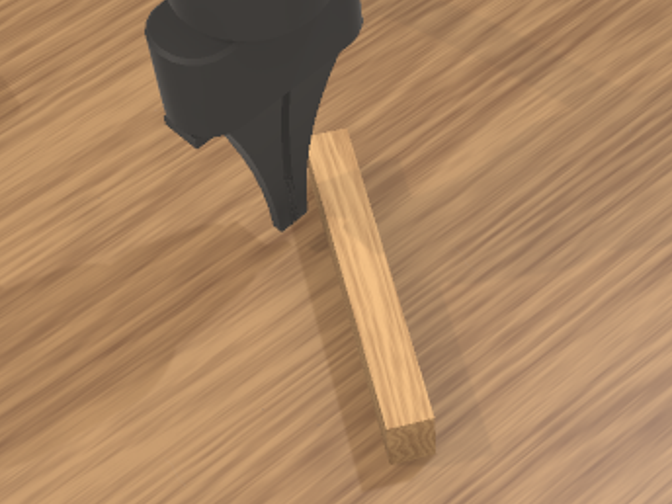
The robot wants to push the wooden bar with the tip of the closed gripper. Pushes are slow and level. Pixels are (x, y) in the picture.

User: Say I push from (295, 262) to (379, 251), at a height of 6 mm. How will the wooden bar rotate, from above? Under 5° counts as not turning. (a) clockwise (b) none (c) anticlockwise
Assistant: a

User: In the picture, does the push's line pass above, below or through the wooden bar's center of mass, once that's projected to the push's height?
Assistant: Above it

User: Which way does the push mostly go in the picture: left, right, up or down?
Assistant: right
